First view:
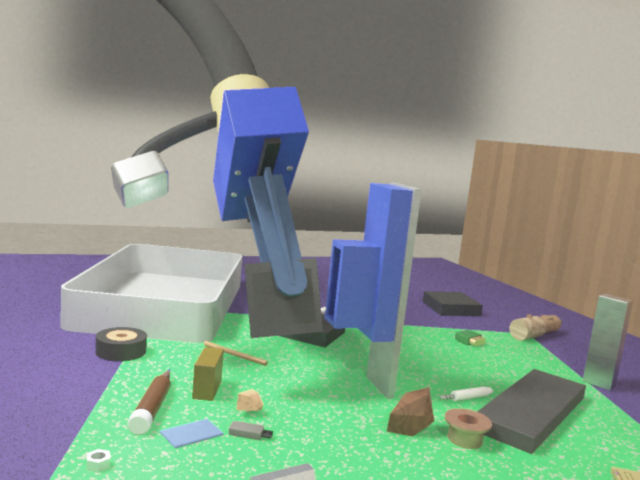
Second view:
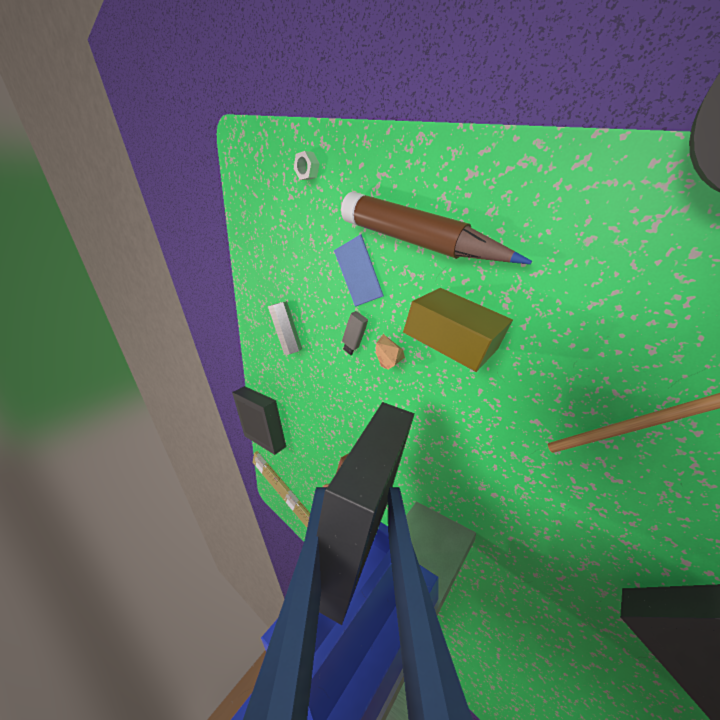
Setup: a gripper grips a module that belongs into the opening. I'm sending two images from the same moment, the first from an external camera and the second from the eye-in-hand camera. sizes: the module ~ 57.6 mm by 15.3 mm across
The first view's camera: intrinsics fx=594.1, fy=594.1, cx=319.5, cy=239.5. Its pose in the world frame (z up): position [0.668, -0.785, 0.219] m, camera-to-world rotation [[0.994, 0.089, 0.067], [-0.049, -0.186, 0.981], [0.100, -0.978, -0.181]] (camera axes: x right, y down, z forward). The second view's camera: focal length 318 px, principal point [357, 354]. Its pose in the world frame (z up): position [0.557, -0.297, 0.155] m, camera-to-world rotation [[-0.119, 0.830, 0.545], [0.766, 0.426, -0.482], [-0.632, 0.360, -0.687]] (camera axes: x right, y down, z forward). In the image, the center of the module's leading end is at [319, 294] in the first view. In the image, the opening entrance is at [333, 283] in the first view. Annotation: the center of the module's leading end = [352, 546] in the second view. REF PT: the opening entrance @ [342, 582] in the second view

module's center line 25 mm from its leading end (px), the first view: [287, 297]
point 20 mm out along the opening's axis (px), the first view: [309, 283]
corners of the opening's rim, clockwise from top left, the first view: [333, 245], [341, 249], [333, 321], [326, 315]
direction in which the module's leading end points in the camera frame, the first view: [0.99, -0.08, 0.09]
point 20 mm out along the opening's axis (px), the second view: [337, 550]
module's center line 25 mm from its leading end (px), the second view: [363, 505]
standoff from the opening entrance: 11.6 mm
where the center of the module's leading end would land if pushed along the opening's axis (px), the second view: [355, 563]
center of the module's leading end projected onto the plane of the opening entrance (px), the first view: [332, 294]
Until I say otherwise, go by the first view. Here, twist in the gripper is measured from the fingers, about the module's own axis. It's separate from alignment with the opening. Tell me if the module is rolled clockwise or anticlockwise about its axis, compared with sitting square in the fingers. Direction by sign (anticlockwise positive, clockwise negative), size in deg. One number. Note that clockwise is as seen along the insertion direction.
-21
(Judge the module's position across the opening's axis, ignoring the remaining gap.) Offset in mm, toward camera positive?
-1.9 mm
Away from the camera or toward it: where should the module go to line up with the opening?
Toward it
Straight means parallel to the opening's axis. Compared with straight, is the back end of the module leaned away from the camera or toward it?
Away from the camera
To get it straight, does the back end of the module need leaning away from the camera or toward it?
Toward the camera
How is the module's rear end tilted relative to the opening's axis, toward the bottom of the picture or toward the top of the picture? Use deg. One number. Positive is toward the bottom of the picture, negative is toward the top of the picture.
+5
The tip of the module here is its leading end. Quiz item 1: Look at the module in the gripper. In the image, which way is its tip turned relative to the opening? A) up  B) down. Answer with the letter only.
A
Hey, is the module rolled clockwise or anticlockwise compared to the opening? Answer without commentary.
anticlockwise
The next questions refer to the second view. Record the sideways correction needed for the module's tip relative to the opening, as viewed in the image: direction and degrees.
Right, 16°
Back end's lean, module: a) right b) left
a
